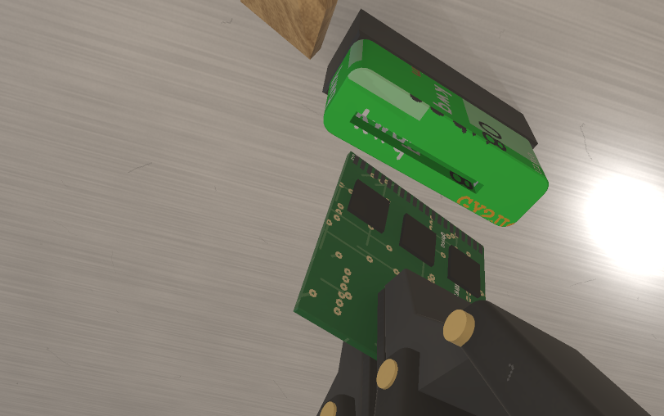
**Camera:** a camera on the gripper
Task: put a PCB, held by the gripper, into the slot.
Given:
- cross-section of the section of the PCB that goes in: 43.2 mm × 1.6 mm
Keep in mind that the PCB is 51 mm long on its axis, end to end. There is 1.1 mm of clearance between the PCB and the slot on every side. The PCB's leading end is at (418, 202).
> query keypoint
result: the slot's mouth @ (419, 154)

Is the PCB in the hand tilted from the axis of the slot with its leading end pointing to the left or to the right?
right

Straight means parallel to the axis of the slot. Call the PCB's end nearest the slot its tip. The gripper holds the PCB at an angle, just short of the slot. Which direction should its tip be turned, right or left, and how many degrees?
Left, 8 degrees

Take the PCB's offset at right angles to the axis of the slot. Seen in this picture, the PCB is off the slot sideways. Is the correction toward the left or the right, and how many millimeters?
Toward the right, 1.7 mm

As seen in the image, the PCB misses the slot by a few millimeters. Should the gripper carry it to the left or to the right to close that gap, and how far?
To the right, 1.7 mm

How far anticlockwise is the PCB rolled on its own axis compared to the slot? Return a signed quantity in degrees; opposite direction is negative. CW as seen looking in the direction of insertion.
-5

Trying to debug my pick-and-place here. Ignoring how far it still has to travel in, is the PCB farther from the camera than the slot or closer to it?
Closer

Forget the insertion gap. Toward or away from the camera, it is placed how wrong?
Too much toward the camera

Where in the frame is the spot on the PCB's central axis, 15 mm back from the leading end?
(413, 240)

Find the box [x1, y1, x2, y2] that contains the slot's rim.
[349, 111, 484, 194]

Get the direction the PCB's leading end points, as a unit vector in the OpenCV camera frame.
[0.15, -0.63, 0.76]

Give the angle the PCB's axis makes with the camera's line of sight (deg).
36

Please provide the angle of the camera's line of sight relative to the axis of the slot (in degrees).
29

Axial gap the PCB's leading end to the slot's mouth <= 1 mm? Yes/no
no

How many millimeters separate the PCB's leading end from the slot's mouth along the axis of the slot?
26.7 mm

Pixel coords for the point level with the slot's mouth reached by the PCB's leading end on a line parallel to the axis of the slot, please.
(412, 150)

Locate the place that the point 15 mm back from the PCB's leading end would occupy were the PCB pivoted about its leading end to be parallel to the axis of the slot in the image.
(422, 239)
